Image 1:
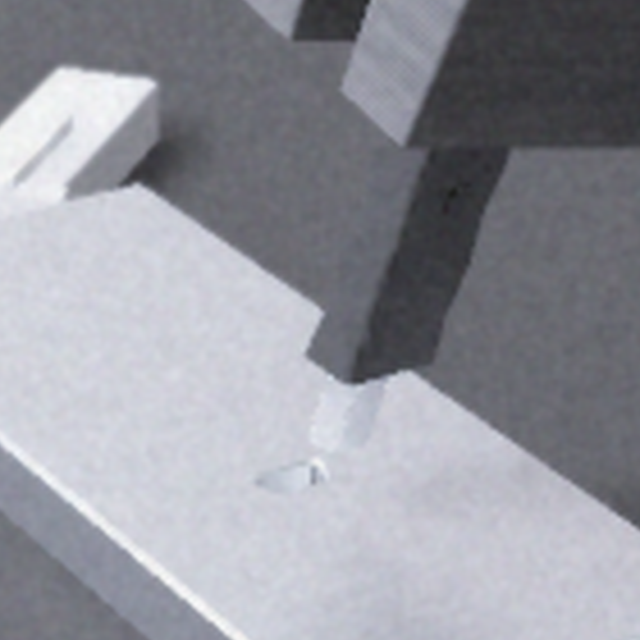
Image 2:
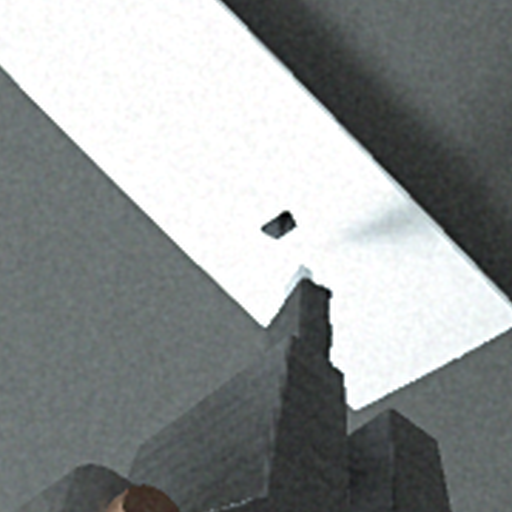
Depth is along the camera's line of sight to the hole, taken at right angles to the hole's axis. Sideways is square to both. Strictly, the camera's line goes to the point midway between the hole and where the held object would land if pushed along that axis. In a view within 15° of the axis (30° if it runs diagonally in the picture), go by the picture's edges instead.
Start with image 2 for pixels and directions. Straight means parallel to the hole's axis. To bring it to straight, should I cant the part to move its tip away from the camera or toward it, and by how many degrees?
Tip toward the camera, 7.9°
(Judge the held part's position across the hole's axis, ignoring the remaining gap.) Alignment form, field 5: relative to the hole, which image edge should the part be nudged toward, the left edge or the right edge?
Left edge
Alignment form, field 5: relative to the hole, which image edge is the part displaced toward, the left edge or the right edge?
Right edge
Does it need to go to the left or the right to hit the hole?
left
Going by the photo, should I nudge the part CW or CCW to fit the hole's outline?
Nudge it 14.6° CW.
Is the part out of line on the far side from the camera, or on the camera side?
On the far side from the camera, 1.7 mm.
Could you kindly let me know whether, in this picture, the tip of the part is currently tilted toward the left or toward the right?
The tip is tilted toward the left.
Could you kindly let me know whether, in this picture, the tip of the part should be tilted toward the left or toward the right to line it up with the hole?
The tip should be tilted toward the right.
